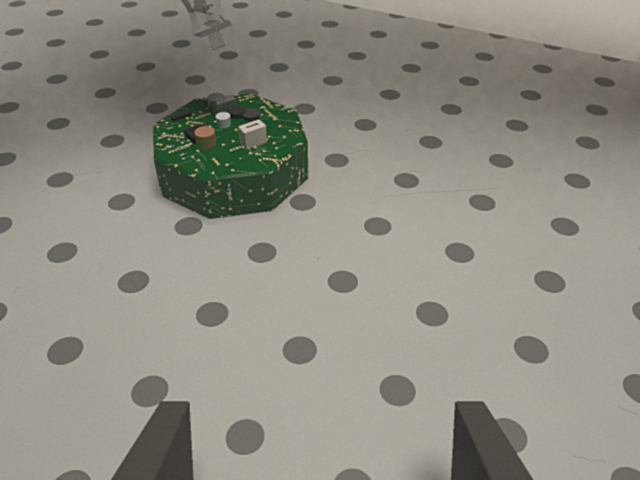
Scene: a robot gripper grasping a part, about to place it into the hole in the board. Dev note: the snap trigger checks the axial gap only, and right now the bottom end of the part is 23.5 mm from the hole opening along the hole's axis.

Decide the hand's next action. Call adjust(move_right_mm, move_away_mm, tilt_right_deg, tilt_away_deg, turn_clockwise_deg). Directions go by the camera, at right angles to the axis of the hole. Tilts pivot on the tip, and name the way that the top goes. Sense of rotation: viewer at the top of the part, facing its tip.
adjust(10.1, -21.2, 14, -12, -4)
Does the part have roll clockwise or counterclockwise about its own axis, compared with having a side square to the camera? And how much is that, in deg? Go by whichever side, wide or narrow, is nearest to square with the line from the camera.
Unclear from this view: somewhere between 5 degrees counterclockwise and 37 degrees counterclockwise. I'd look again from closer, or from another side.
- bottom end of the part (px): [218, 47]
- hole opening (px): [252, 125]
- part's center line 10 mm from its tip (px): [209, 22]
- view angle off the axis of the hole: 58 degrees
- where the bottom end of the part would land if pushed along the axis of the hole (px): [224, 100]
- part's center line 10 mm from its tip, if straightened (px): [216, 22]
